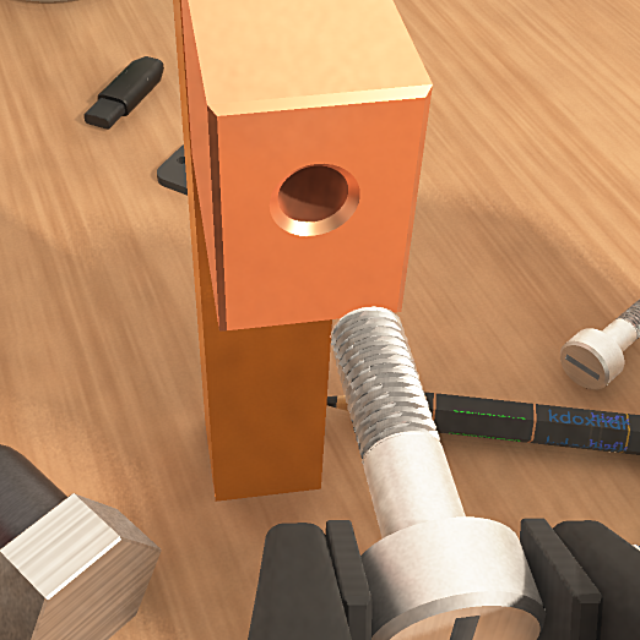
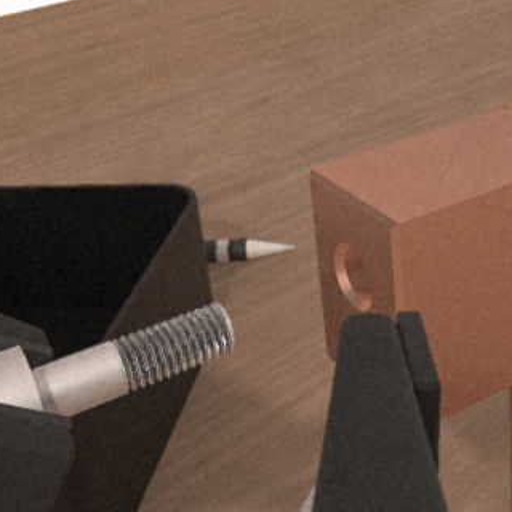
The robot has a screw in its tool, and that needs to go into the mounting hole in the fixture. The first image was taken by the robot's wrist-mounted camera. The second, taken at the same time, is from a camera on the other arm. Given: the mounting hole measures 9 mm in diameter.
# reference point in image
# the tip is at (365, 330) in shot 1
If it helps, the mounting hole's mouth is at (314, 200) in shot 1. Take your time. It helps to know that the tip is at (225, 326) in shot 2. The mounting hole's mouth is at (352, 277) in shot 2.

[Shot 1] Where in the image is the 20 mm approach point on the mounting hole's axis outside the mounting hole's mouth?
(346, 314)

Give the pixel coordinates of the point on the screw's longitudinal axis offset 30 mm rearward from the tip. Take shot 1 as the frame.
(438, 578)

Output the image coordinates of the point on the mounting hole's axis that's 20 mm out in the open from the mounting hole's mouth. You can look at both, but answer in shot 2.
(241, 319)

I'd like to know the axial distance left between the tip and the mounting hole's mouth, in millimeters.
23.3 mm

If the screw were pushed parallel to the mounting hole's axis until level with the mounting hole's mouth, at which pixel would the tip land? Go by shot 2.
(356, 276)

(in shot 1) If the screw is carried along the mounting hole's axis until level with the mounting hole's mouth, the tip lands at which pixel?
(325, 195)

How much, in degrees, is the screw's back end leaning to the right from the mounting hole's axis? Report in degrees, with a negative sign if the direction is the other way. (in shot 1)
0.0

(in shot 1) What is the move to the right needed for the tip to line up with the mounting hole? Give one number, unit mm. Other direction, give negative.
-1.4

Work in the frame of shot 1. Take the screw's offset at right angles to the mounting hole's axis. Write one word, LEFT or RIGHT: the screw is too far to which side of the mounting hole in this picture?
RIGHT

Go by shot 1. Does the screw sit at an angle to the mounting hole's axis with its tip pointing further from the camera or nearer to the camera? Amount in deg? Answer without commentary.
0.0 degrees
